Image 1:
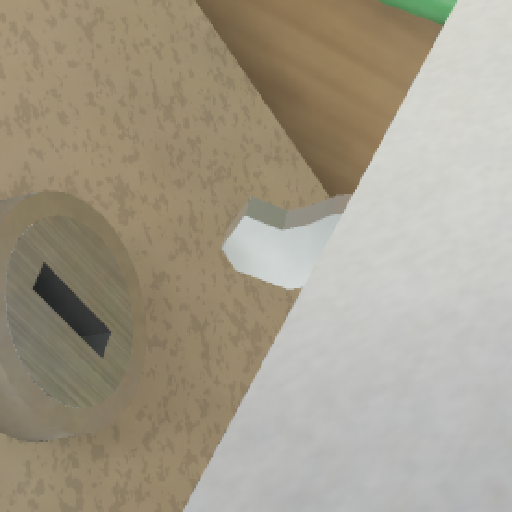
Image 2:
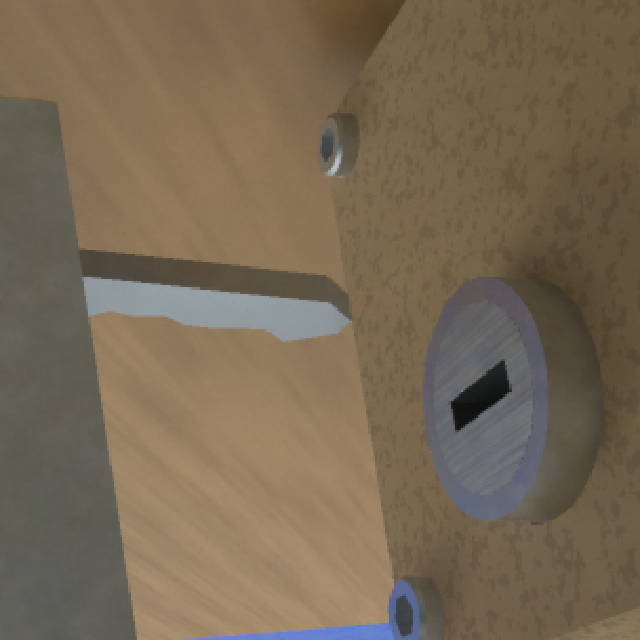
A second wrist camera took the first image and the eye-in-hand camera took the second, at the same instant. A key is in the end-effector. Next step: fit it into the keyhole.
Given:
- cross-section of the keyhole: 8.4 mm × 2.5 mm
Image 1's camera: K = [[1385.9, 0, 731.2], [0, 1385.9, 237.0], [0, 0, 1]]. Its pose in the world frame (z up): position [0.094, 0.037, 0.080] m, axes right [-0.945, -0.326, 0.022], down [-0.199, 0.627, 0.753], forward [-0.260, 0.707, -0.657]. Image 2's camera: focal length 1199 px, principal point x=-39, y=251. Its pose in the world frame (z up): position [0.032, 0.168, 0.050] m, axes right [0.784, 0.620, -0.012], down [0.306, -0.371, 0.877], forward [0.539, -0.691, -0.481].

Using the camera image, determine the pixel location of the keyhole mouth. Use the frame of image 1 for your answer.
x=73, y=311
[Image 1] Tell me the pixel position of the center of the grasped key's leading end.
x=231, y=249
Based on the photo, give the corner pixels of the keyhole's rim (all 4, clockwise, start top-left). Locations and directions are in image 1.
x=43, y=261, x=110, y=331, x=101, y=358, x=31, y=289
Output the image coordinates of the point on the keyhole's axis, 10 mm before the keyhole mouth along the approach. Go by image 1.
x=199, y=288
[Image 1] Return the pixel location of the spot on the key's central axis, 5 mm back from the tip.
x=295, y=239
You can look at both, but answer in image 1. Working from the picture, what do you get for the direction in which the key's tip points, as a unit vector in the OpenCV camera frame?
[-0.98, 0.15, 0.10]
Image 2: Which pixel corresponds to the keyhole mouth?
x=479, y=397
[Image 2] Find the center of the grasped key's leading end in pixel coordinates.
x=343, y=314
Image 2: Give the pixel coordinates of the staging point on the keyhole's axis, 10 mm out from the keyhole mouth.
x=346, y=390
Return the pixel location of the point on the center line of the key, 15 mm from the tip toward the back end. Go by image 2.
x=143, y=293
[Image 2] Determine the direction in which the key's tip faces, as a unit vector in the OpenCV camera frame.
[0.99, 0.11, 0.13]
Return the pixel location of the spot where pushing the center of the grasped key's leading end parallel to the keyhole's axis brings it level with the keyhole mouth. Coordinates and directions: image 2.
x=478, y=321
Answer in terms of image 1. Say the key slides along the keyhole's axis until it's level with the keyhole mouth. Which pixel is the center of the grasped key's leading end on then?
x=107, y=272
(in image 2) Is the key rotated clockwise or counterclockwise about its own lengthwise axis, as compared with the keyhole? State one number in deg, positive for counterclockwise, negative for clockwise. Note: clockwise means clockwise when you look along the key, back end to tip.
-4.0
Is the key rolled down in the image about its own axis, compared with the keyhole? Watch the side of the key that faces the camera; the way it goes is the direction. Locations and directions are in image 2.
yes
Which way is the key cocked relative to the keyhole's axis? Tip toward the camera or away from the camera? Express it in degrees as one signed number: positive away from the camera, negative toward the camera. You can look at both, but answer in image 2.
2.9
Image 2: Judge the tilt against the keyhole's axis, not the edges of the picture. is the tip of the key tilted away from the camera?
yes
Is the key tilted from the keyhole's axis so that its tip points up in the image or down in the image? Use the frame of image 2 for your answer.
down
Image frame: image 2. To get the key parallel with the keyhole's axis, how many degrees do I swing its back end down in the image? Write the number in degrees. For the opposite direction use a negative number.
2.7
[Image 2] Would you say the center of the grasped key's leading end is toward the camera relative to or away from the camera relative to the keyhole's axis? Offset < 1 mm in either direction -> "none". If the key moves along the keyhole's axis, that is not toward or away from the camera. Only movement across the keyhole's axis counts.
none
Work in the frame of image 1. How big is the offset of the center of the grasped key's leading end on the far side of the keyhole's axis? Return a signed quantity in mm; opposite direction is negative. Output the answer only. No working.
5
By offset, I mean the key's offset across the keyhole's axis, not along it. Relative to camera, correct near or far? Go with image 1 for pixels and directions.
Near
